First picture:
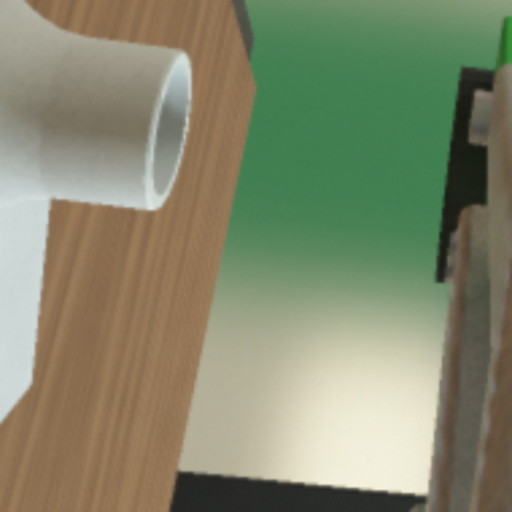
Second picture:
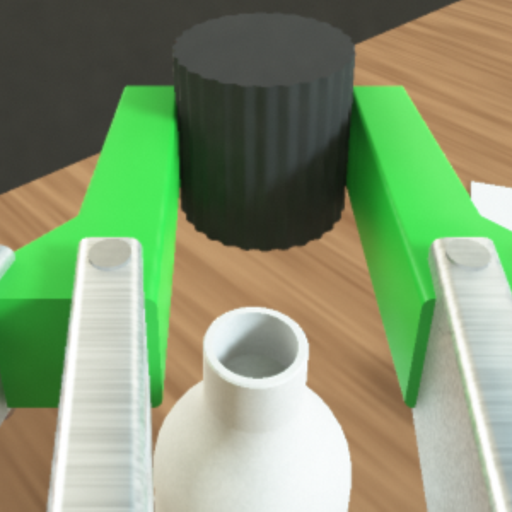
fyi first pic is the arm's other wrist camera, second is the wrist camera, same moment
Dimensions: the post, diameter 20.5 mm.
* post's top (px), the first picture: (171, 129)
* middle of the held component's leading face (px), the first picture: (448, 172)
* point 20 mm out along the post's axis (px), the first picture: (329, 149)
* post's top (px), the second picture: (255, 343)
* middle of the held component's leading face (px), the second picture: (262, 198)
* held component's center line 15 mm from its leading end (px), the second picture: (262, 121)
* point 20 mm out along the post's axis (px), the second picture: (258, 263)
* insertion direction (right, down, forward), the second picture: [0.00, 0.89, 0.46]
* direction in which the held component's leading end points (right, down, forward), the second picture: [0.02, 0.89, 0.46]
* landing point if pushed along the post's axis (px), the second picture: (256, 349)
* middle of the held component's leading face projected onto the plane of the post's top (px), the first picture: (168, 137)

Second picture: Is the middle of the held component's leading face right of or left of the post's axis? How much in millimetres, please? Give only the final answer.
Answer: 0.3 mm right

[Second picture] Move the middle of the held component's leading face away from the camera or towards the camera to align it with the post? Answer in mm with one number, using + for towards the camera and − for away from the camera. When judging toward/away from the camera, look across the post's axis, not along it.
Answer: -1.5

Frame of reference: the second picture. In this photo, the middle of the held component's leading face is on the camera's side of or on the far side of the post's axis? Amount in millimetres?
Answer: 1.5 mm to the camera's side

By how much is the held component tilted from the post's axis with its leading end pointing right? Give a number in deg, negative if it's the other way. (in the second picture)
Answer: +1
